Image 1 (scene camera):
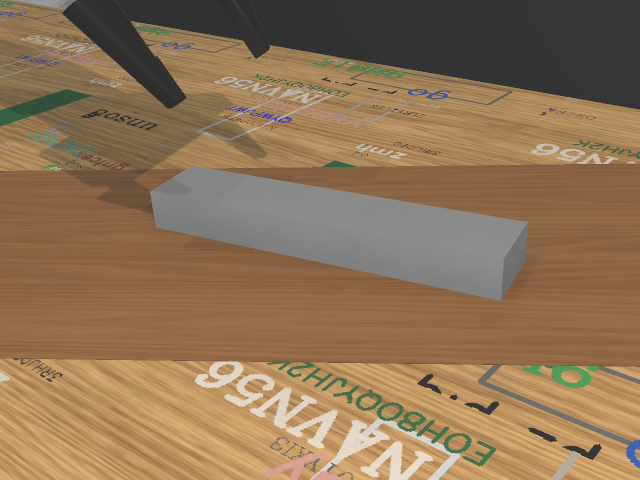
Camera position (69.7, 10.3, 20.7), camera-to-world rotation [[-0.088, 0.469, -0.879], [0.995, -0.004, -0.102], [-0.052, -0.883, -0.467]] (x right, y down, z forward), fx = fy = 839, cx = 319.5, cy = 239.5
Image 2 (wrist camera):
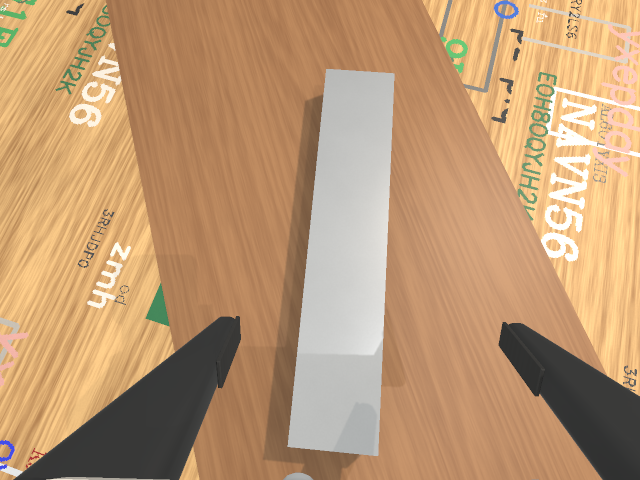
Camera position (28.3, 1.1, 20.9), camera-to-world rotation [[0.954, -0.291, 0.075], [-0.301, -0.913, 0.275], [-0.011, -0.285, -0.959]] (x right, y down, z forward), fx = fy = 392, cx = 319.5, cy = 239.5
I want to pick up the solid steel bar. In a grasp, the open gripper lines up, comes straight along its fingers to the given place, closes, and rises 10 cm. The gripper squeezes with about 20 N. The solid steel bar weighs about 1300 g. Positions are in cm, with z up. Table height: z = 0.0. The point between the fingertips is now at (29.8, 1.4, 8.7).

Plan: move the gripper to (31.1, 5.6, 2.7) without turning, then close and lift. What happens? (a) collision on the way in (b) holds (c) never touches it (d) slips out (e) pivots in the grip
c

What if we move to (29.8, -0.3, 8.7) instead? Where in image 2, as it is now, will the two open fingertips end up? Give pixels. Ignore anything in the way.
(253, 381) and (523, 387)

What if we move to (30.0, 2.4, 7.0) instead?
(249, 300) and (473, 305)

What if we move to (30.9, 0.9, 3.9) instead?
(292, 337) and (480, 342)

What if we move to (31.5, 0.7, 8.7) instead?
(298, 331) and (559, 337)

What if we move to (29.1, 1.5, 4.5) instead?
(244, 336) and (438, 341)

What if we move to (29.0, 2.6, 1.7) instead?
(248, 318) and (411, 321)

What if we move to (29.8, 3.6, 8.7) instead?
(223, 258) and (469, 263)
